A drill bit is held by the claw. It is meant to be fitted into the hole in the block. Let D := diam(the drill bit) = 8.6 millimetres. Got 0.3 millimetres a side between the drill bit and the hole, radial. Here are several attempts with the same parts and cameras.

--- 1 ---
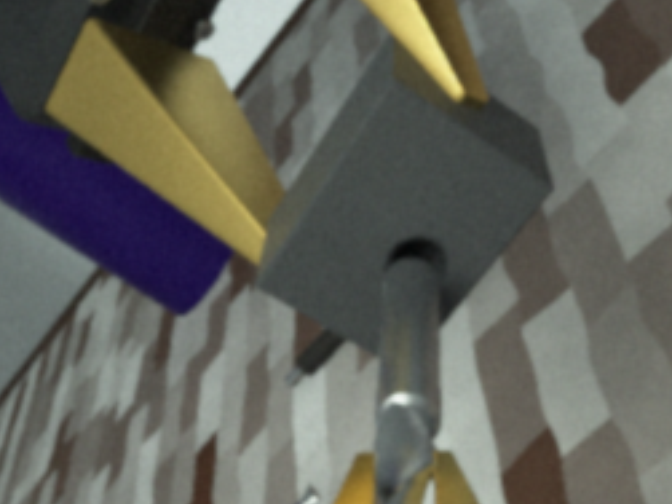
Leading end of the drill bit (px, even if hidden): (411,281)
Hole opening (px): (419,268)
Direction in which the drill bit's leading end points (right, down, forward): [0.04, -0.62, 0.79]
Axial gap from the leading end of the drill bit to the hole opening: 5.4 mm

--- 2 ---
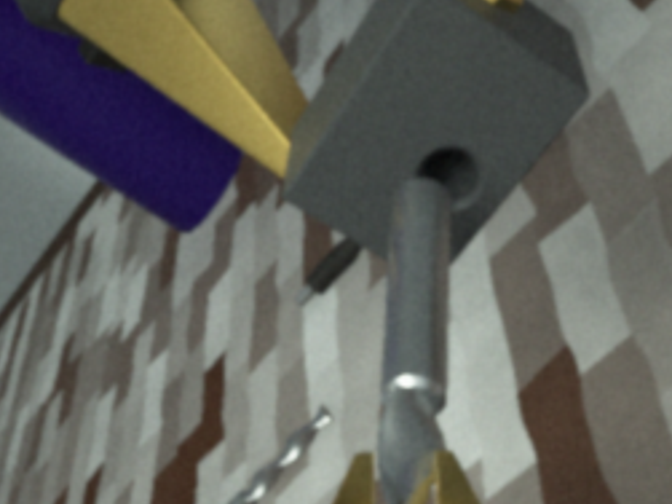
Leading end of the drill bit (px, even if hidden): (421,198)
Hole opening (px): (450,179)
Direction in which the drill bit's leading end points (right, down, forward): [0.06, -0.81, 0.59]
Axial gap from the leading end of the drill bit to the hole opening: 11.6 mm

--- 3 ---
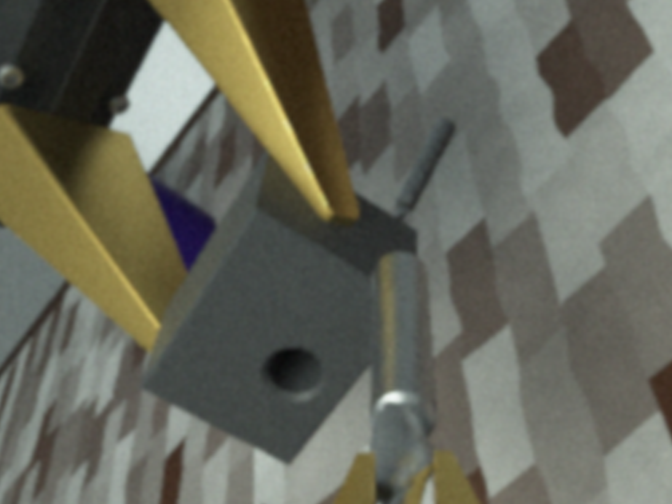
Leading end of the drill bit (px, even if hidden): (400,274)
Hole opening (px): (294,374)
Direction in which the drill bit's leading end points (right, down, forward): [0.01, -0.63, 0.77]
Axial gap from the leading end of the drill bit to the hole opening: 0.3 mm

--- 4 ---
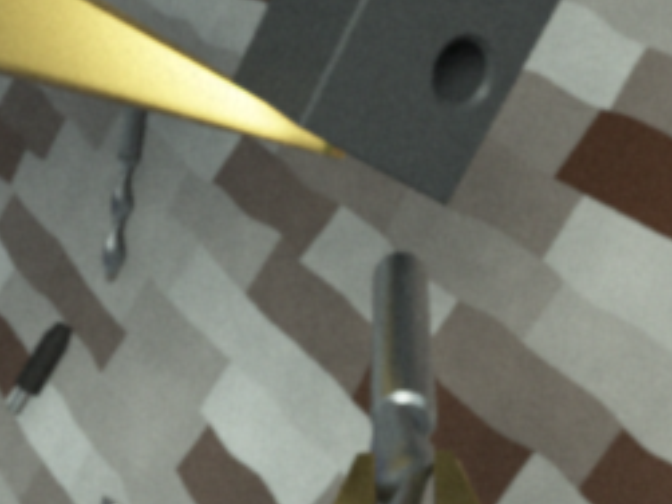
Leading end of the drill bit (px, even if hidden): (400,274)
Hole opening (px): (463,73)
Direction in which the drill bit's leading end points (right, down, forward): [0.01, -0.63, 0.77]
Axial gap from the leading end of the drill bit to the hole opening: 3.8 mm
